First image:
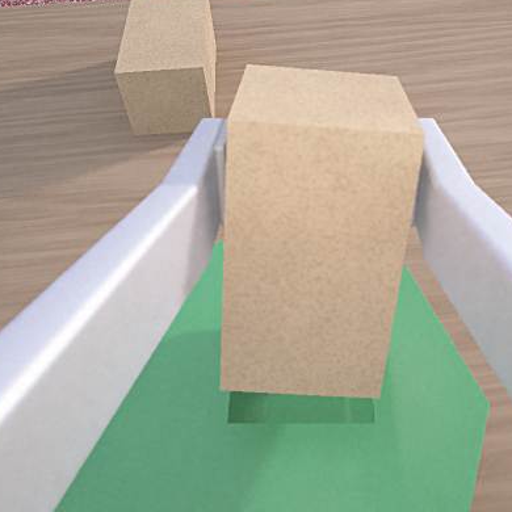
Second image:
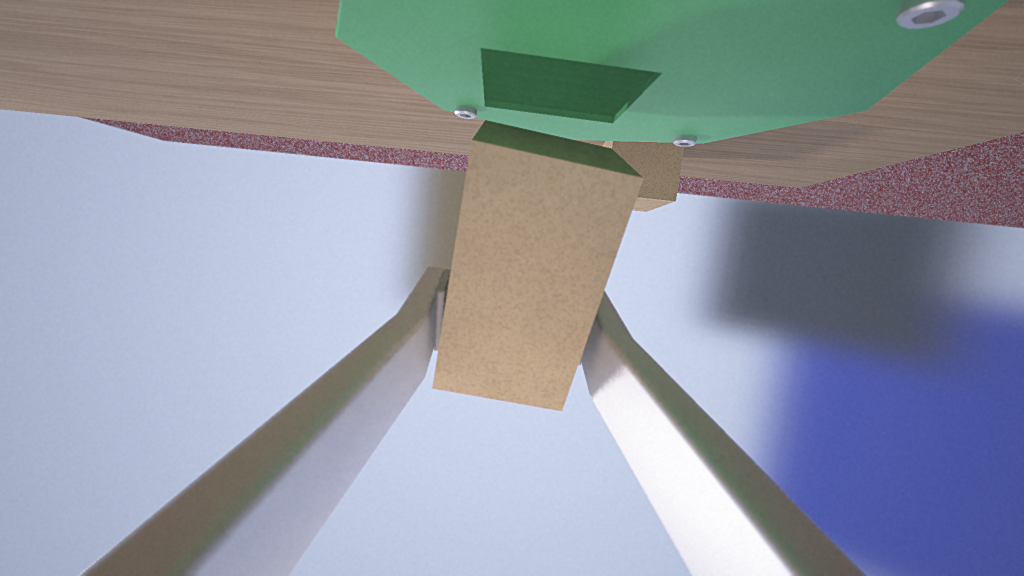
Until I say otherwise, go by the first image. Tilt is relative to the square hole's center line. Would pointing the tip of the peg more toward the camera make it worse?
Yes

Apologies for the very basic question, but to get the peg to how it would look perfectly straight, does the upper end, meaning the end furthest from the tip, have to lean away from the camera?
No

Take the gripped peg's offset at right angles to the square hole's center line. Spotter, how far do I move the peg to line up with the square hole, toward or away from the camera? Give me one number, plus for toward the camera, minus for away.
-1.9 mm

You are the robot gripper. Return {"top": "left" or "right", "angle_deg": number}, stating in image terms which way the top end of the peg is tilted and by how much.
{"top": "right", "angle_deg": 6}

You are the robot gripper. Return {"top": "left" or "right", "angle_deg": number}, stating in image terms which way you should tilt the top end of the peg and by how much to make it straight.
{"top": "left", "angle_deg": 6}

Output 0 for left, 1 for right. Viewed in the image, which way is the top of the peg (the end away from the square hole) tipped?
1
